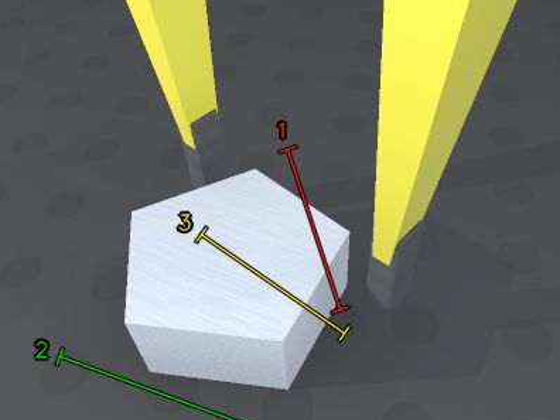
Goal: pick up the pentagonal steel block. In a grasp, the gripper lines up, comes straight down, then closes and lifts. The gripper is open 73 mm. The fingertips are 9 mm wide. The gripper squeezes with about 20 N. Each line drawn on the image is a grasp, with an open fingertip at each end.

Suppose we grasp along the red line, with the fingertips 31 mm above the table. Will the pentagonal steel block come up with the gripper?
No
